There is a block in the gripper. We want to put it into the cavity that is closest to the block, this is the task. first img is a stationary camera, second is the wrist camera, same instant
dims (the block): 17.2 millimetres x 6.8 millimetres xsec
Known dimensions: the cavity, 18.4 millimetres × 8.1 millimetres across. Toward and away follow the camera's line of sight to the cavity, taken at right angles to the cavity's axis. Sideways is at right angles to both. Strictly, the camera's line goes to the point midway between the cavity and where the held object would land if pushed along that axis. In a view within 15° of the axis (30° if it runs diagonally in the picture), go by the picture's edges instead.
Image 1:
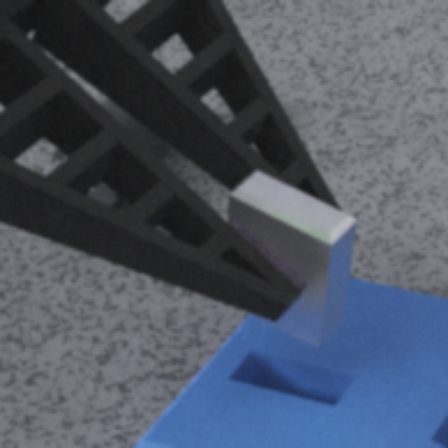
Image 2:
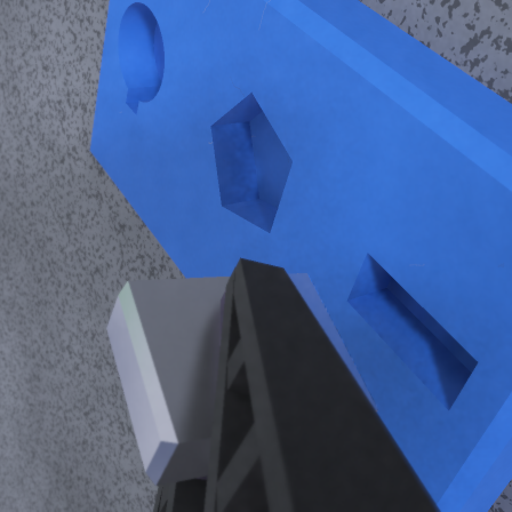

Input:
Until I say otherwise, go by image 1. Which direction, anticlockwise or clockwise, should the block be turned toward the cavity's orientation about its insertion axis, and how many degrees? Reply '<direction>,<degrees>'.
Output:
anticlockwise,6.5
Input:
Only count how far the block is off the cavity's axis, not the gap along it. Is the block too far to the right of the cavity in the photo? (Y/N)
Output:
N
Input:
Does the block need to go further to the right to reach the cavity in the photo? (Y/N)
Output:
Y
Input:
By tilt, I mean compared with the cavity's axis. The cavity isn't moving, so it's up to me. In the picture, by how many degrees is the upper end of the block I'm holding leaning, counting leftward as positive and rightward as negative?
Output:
-7.4°
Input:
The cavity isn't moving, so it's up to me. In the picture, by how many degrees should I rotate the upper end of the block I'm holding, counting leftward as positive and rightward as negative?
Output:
7.4°
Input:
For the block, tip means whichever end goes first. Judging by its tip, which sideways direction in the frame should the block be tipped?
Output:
Right
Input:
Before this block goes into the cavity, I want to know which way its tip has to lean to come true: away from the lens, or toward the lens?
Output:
Toward the lens
